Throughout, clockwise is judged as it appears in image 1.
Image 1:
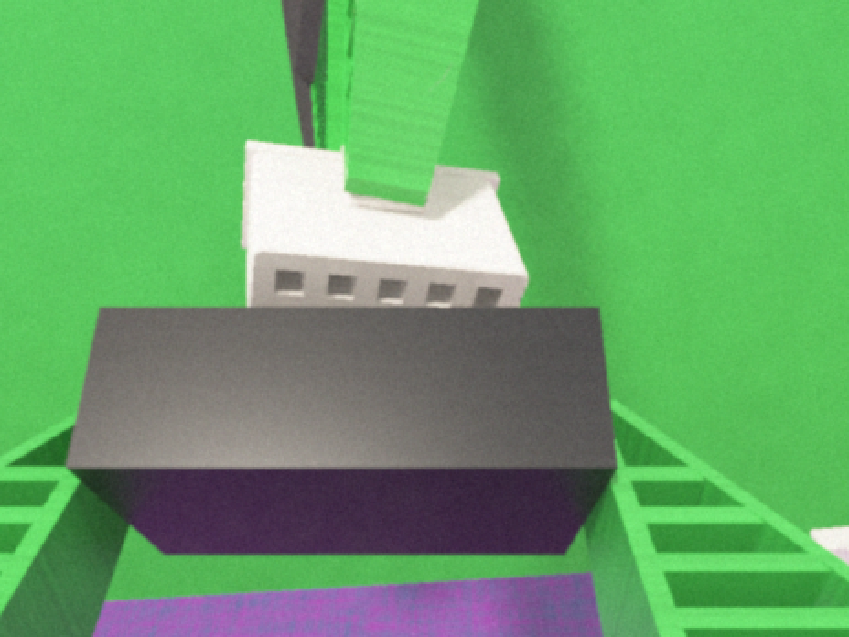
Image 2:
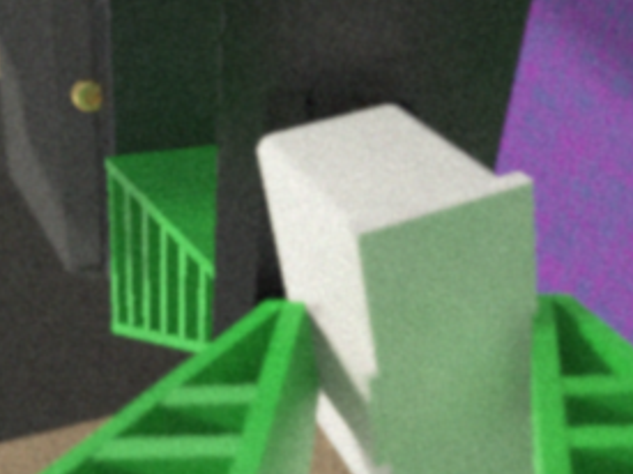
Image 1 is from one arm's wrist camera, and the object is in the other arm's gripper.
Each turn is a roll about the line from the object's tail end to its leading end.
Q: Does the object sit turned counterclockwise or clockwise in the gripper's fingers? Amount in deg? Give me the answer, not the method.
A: Clockwise, 1.8°
